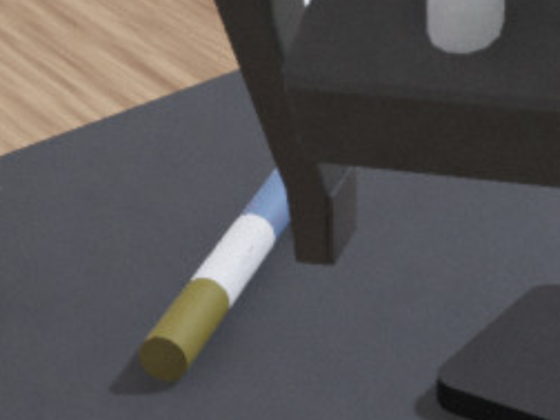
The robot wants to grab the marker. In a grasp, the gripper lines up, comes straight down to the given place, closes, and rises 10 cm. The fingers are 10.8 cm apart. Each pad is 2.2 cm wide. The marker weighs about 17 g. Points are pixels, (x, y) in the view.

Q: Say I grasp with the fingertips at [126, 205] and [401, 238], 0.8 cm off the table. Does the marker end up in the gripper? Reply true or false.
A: true
